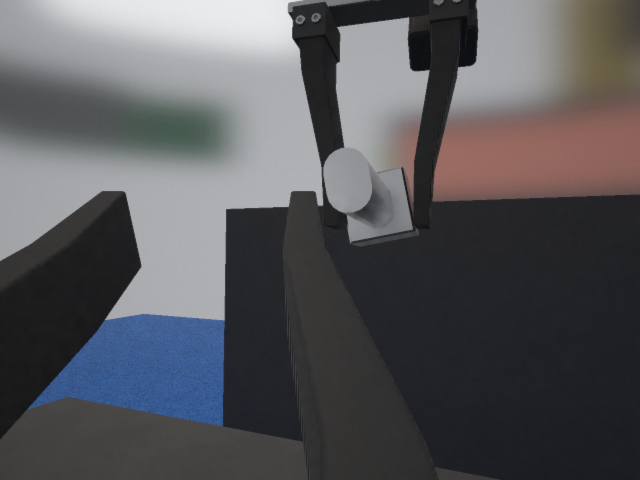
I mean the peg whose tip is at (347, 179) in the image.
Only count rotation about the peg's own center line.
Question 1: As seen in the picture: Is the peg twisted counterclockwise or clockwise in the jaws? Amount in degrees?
Counterclockwise, 11 degrees
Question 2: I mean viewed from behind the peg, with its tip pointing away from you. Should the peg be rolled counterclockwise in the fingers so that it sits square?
Yes
